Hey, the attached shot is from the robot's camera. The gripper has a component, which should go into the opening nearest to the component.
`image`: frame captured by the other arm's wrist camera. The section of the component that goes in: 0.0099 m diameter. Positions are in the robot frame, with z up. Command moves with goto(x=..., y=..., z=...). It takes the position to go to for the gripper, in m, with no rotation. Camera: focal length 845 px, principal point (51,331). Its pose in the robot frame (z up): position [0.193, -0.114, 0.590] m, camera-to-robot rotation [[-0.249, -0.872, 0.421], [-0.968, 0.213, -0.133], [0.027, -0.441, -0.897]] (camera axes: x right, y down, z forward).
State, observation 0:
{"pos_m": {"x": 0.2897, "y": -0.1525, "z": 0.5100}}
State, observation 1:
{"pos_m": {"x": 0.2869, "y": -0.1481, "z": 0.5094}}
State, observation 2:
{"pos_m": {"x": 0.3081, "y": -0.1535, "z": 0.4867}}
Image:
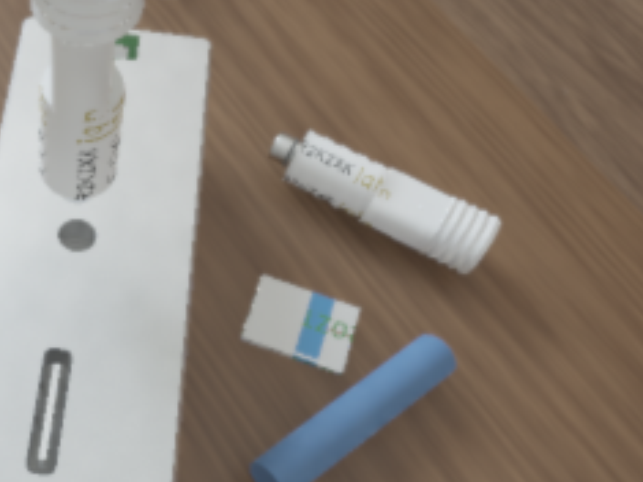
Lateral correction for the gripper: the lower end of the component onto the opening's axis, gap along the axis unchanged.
goto(x=0.3069, y=-0.1543, z=0.4867)
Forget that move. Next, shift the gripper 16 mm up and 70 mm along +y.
goto(x=0.3081, y=-0.0835, z=0.5027)
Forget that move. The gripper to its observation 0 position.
goto(x=0.2897, y=-0.1525, z=0.5100)
